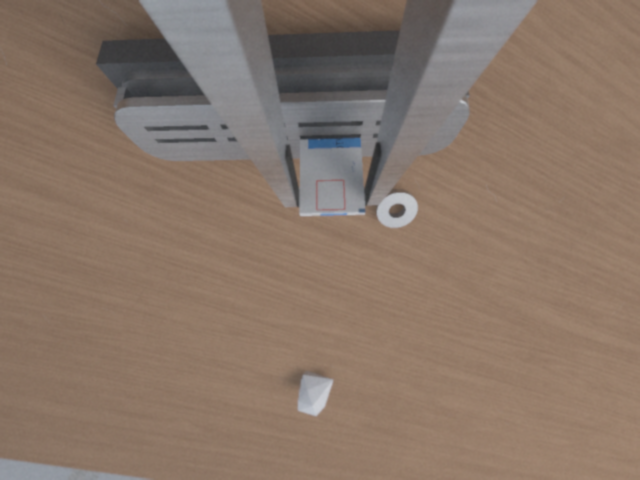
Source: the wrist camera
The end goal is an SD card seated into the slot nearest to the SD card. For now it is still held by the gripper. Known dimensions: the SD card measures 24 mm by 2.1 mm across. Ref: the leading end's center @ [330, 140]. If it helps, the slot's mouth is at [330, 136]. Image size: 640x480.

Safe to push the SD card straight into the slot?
Yes. It's lined up and straight, so guide it straight in.

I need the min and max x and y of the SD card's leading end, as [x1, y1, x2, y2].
[300, 137, 360, 142]

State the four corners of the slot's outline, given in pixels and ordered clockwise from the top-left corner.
[299, 135], [361, 133], [360, 138], [300, 139]

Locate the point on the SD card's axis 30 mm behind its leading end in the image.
[332, 209]

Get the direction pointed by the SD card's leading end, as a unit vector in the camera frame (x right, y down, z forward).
[-0.01, -0.95, 0.30]

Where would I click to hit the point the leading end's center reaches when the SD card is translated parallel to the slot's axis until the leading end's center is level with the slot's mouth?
[330, 136]

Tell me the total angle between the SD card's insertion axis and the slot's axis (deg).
0°
